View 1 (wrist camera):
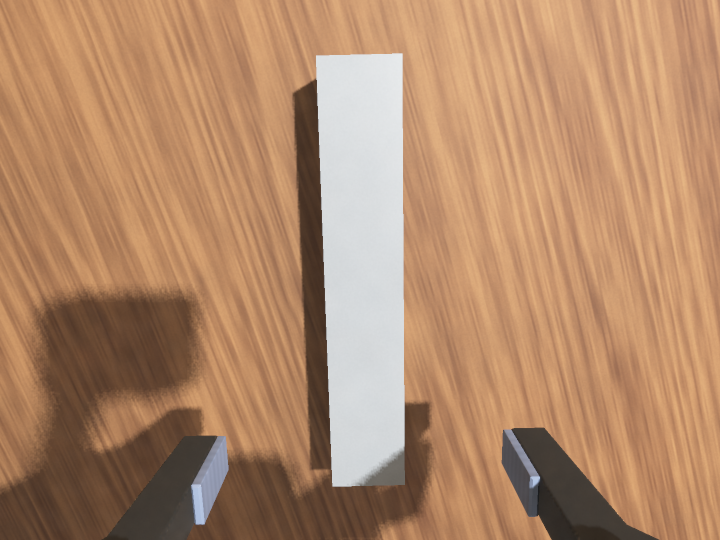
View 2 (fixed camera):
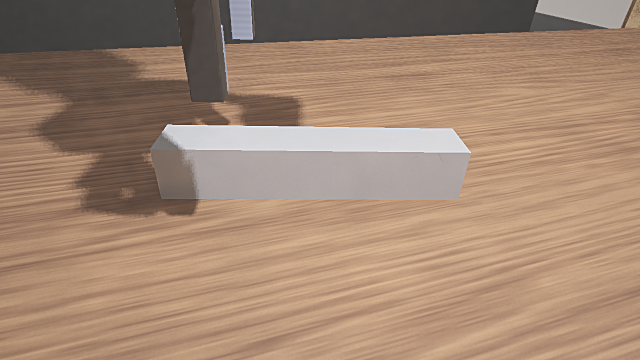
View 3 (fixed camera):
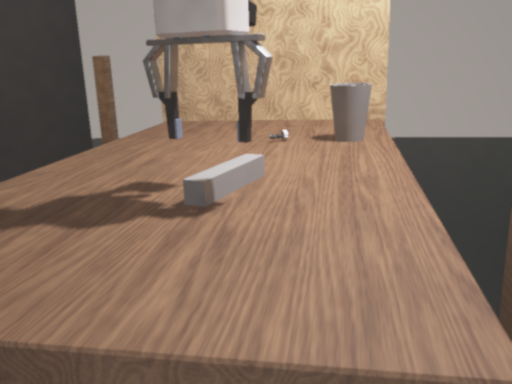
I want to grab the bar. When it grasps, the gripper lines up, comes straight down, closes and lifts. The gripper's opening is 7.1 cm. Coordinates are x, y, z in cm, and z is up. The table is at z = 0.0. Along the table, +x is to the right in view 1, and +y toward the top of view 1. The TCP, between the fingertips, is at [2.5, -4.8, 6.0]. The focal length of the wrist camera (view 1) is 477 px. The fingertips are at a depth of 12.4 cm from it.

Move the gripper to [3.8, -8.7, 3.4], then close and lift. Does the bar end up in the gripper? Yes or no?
No

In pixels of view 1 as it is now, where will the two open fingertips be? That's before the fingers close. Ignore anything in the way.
[294, 516] and [510, 511]

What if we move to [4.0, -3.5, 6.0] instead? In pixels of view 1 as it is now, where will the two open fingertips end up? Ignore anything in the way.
[283, 407] and [562, 401]

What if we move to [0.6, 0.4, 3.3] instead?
[176, 241] and [418, 235]

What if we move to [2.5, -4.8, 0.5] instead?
[266, 369] and [457, 364]

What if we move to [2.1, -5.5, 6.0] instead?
[213, 479] and [484, 473]

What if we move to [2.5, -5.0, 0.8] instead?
[266, 378] and [459, 374]

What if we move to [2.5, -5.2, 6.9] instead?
[219, 490] and [511, 483]
